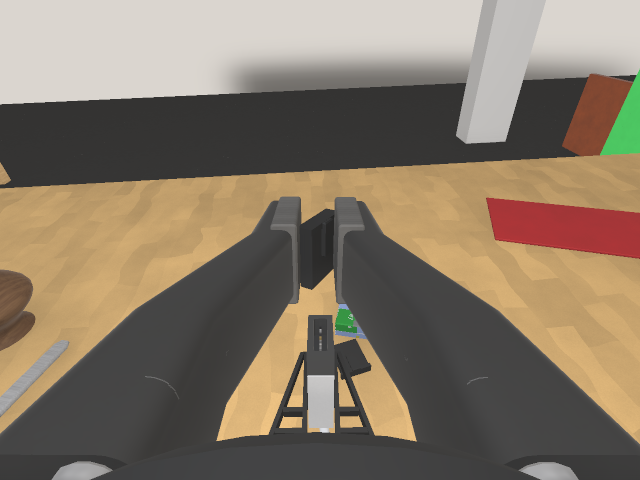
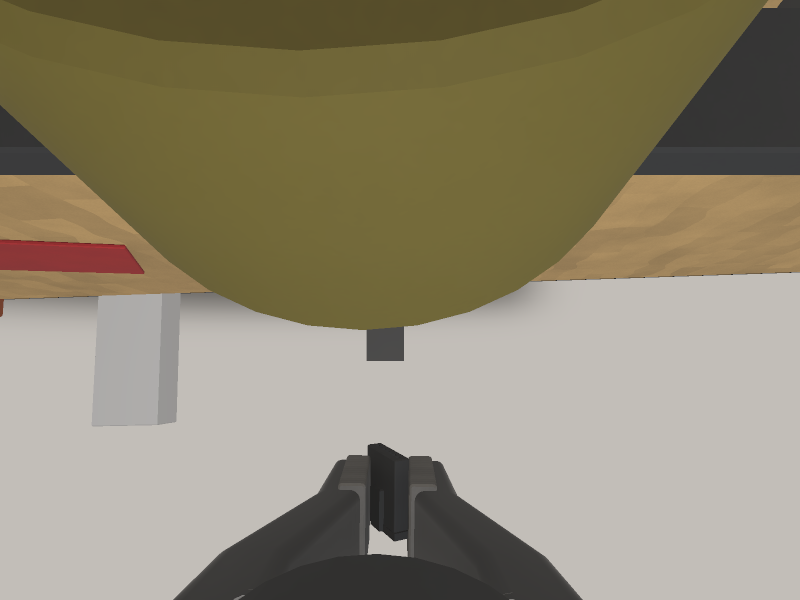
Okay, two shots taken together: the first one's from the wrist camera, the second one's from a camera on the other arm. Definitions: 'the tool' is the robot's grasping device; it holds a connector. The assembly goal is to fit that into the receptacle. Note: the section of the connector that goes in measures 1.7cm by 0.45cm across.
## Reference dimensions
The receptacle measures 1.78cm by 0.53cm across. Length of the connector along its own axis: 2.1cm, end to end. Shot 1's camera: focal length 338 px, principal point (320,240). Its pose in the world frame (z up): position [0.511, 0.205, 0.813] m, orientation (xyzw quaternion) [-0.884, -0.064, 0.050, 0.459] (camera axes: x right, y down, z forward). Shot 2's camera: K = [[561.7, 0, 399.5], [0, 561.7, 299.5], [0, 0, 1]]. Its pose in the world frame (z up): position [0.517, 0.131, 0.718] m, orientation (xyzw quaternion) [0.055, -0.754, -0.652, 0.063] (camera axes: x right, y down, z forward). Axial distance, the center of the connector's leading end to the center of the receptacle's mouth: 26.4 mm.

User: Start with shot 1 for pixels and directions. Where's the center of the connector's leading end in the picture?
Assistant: (318,276)
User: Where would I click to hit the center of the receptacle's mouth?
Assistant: (320,333)
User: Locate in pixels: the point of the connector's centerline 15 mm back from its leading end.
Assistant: (319,236)
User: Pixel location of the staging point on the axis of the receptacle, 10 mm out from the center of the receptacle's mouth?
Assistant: (320,312)
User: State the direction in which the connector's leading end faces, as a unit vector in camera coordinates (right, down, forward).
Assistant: [-0.01, 0.90, 0.43]
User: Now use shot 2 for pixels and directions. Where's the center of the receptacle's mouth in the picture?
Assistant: (386,355)
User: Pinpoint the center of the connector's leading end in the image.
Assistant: (387,451)
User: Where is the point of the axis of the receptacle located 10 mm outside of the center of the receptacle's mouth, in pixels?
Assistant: (386,391)
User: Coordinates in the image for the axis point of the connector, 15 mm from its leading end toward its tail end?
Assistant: (386,504)
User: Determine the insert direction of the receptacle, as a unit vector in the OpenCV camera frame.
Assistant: [0.00, -1.00, -0.02]
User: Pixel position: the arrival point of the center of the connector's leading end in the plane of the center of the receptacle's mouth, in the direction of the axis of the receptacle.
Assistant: (387,356)
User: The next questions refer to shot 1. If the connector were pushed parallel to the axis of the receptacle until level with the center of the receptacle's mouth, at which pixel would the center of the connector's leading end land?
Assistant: (319,336)
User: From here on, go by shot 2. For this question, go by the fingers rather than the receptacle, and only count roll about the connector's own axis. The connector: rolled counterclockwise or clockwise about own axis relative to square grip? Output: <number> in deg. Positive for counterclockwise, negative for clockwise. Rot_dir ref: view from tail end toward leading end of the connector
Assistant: -29
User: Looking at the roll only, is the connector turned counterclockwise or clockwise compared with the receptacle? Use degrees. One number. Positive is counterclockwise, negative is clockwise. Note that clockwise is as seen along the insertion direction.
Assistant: -29
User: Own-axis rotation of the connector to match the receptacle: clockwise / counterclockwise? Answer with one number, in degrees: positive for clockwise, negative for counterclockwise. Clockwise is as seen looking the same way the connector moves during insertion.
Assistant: -29
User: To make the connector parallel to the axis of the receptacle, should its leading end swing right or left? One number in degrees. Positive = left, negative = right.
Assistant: 1
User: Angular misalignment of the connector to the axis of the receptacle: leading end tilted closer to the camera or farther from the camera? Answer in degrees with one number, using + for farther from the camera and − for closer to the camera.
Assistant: -1
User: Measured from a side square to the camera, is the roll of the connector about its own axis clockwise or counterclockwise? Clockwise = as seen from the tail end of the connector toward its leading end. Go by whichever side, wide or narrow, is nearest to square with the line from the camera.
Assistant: clockwise
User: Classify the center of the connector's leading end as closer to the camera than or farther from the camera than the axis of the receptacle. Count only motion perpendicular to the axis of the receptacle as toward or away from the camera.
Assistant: closer
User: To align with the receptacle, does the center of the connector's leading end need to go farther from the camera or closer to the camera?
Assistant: farther
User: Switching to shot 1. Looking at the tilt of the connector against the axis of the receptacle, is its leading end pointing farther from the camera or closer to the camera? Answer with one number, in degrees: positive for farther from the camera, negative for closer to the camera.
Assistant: 0
